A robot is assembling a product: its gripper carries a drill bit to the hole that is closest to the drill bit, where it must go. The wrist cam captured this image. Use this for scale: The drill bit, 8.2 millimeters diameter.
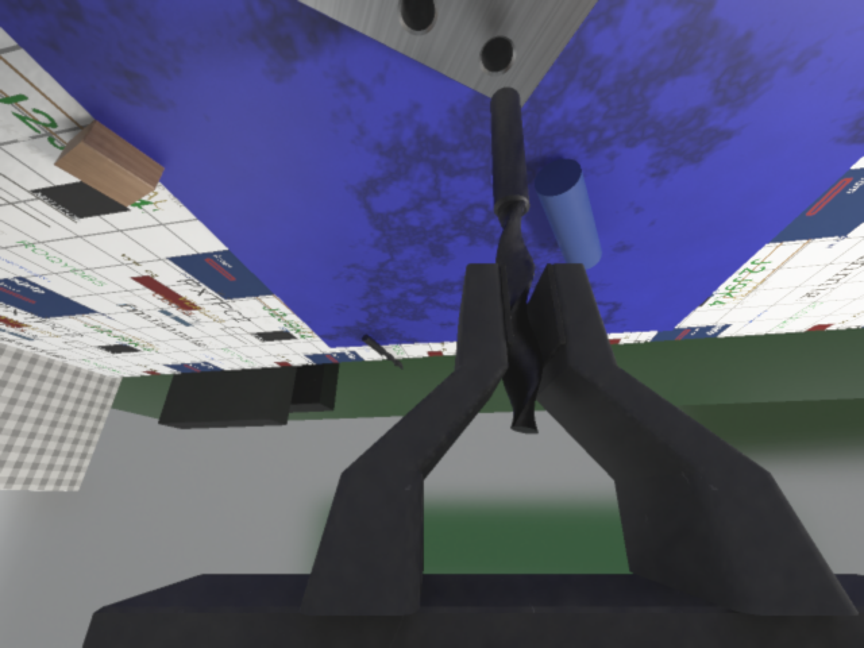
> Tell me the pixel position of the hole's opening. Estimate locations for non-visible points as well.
(497, 57)
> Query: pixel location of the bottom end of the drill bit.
(504, 100)
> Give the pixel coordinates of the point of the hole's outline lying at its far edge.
(499, 73)
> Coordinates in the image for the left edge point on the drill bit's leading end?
(493, 103)
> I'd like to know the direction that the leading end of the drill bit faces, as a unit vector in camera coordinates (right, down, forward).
[0.05, -0.90, 0.43]
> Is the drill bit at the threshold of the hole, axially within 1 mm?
no
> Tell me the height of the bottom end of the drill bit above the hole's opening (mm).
18.9
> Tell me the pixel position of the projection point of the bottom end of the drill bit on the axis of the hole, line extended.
(502, 96)
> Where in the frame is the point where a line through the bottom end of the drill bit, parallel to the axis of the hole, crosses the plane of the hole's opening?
(499, 60)
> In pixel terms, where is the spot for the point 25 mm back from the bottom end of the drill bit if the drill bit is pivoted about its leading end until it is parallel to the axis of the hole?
(513, 163)
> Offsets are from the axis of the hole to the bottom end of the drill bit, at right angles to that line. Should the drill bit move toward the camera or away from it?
toward
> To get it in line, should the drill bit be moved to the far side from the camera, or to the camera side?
To the camera side, 1.2 mm.
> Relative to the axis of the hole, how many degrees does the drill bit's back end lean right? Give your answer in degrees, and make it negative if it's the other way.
-3
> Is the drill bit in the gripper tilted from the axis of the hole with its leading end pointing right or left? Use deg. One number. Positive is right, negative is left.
3
